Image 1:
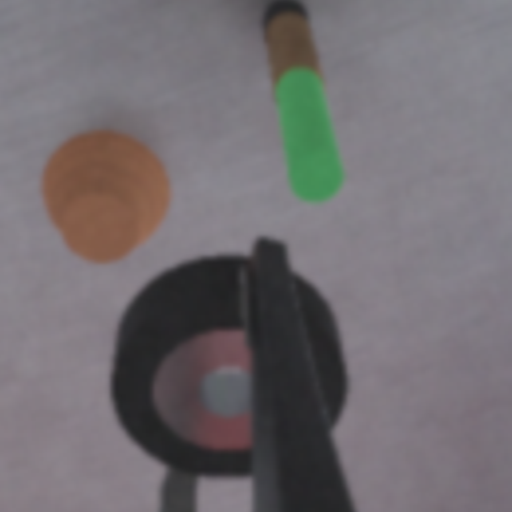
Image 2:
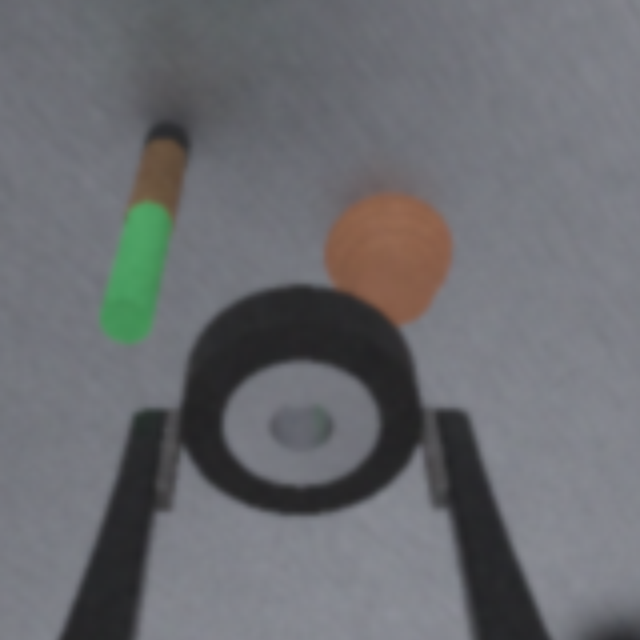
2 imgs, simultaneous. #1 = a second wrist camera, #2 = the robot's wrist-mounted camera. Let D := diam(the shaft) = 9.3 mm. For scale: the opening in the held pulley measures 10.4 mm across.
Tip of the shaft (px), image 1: (316, 178)
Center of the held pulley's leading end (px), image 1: (227, 349)
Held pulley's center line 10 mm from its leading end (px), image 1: (228, 384)
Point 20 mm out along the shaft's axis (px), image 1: (328, 237)
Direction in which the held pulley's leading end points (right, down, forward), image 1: [-0.01, -0.62, 0.78]
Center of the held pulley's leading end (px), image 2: (300, 383)
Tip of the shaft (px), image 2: (125, 321)
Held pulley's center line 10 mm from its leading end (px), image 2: (301, 418)
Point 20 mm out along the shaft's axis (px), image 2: (109, 386)
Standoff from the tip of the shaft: 11 mm
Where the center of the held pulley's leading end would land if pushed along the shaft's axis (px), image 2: (300, 348)
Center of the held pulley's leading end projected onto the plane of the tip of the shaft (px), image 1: (226, 315)

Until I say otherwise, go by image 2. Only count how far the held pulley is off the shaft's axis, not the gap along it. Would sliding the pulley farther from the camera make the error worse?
Yes

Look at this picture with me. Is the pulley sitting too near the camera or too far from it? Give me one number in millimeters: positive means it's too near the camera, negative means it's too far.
-1 mm

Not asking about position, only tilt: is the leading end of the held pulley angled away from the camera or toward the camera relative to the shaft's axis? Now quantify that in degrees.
0 degrees

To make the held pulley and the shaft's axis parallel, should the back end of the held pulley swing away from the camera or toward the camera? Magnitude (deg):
0 degrees

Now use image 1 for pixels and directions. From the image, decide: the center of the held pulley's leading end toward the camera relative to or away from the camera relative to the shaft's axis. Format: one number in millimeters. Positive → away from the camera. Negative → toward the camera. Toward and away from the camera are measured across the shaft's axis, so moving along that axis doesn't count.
26

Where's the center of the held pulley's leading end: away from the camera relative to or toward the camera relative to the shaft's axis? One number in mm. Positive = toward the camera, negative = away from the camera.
-26
